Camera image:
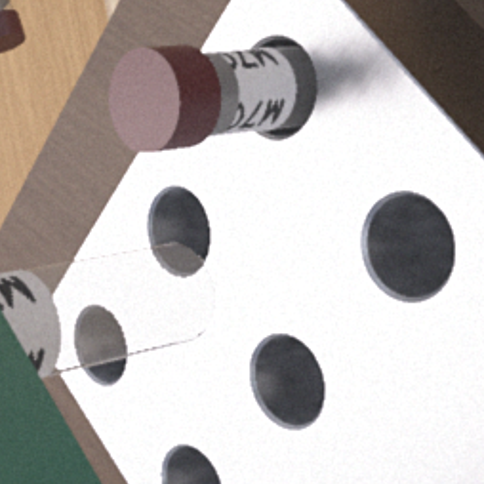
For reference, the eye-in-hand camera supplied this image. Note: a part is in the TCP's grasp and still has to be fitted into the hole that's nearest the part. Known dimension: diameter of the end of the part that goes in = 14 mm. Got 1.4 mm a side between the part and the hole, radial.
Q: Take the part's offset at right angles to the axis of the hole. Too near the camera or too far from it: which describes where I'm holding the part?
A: Too far from it.
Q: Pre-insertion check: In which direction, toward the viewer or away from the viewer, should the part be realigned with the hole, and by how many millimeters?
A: Toward the viewer, 0.9 mm
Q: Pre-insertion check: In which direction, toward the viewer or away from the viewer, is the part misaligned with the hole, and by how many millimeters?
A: Away from the viewer, 0.9 mm
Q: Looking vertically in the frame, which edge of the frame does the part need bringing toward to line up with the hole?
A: The bottom edge
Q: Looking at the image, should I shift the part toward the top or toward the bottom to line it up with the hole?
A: Shift it toward the bottom of the image.
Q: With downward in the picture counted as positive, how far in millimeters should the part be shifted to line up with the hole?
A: +0.7 mm
